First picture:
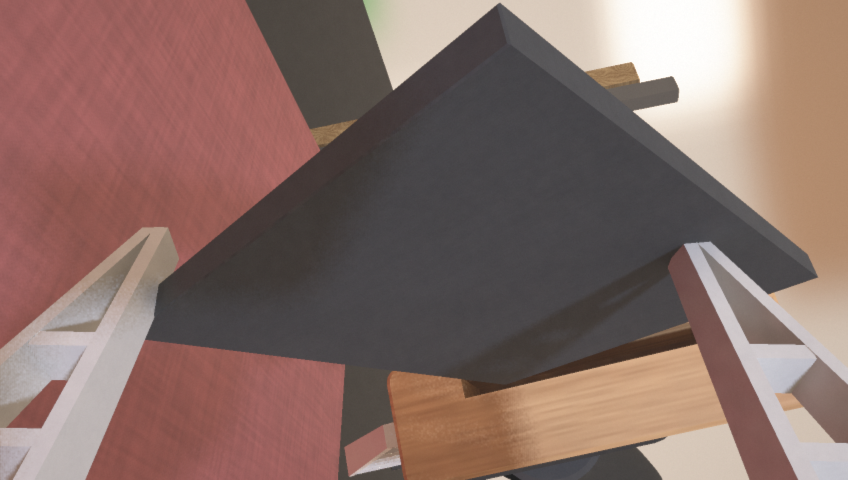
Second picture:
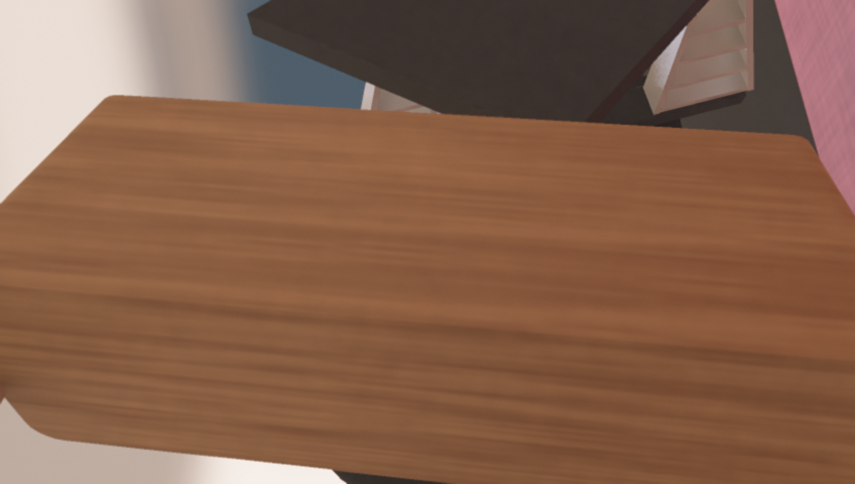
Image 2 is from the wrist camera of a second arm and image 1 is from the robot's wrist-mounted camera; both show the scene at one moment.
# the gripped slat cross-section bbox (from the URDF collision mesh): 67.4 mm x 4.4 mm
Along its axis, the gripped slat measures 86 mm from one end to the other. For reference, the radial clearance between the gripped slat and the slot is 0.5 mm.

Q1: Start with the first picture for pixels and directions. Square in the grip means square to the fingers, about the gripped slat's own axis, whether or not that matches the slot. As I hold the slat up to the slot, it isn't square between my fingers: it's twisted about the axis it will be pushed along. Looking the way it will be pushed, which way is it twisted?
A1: Counterclockwise

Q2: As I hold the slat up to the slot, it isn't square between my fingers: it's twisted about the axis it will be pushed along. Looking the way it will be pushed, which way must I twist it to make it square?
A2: Clockwise

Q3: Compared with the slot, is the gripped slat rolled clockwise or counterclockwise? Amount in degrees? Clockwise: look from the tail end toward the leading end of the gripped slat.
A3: 0 deg

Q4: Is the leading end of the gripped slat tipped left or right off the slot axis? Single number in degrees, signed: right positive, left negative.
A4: 32

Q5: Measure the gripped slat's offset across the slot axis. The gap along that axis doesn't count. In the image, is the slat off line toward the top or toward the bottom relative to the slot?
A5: Toward the top

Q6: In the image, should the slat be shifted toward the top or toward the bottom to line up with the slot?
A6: Toward the bottom
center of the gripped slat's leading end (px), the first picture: (633, 329)
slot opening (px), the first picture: (601, 354)
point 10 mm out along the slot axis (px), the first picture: (603, 348)
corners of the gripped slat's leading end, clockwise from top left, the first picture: (502, 366), (807, 254), (818, 277), (506, 384)
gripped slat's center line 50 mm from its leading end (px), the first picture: (475, 283)
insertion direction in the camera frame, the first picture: [0.22, 0.30, 0.93]
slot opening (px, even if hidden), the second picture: (399, 161)
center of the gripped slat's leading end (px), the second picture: (384, 80)
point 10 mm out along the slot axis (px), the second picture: (408, 123)
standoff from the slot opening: 22.0 mm
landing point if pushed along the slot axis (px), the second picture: (358, 154)
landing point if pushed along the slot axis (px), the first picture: (624, 346)
